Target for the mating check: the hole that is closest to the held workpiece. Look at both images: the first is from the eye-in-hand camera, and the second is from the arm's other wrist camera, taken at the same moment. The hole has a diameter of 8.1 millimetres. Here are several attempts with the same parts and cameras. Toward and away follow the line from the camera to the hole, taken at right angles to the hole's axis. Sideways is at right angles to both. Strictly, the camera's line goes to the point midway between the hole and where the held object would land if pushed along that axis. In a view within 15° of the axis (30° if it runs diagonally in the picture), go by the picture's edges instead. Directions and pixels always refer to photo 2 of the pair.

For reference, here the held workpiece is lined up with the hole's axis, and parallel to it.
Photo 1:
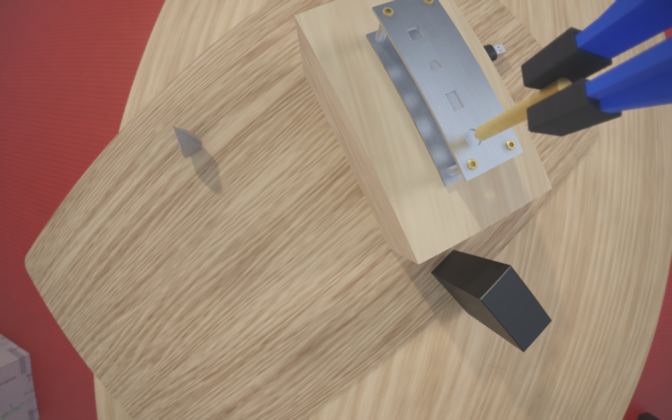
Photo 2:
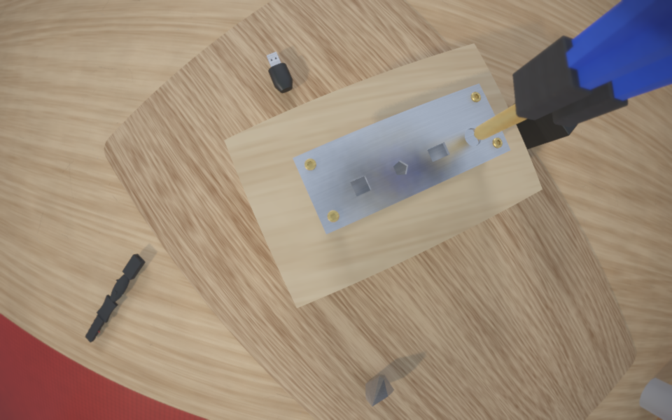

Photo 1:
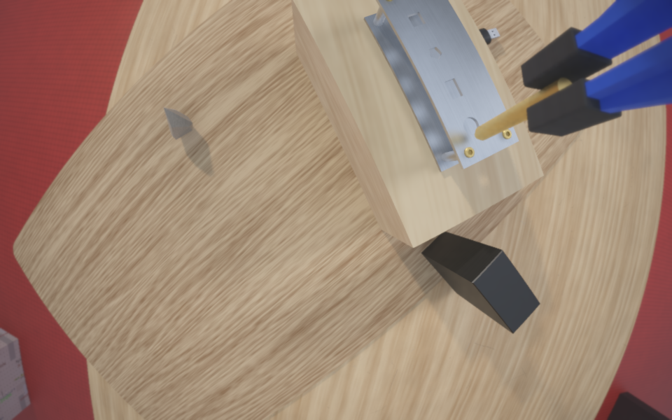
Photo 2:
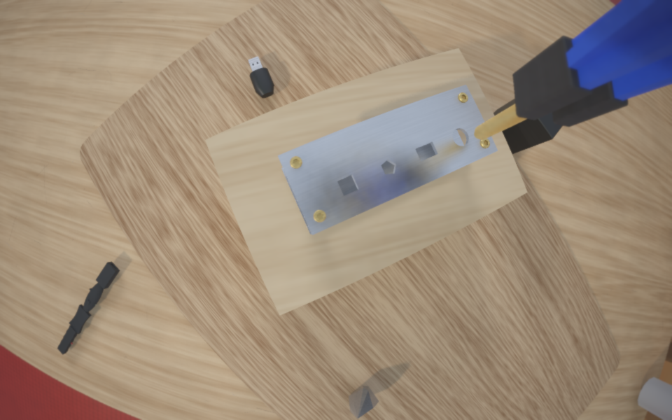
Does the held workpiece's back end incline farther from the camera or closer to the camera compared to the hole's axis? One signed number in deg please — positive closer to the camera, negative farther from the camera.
+5

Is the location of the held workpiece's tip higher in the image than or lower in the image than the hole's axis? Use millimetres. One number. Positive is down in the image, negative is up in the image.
+2.7

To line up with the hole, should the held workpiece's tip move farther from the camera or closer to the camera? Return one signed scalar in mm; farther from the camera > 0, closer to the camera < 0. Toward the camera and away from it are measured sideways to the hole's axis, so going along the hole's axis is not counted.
-4.4

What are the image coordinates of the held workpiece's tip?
[477, 134]

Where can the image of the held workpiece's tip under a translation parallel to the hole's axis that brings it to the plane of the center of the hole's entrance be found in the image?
[470, 138]

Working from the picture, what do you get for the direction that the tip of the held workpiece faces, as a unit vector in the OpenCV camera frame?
[-0.02, 0.02, 1.00]
